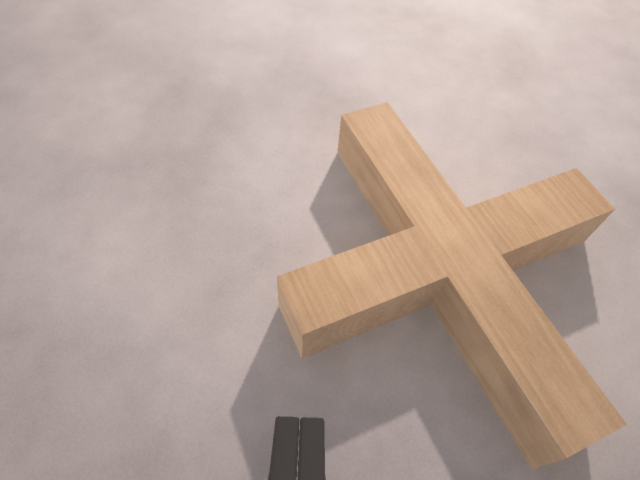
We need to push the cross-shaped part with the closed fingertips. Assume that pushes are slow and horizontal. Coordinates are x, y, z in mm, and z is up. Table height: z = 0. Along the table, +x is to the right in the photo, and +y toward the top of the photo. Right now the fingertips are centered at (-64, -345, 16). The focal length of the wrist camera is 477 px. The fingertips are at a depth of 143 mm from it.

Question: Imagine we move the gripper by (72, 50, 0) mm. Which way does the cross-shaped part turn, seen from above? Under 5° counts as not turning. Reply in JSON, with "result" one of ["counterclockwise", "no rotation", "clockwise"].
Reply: {"result": "counterclockwise"}

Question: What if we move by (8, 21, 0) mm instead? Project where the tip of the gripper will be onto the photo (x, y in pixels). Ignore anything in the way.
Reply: (326, 356)

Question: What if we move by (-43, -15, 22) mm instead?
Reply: (120, 469)
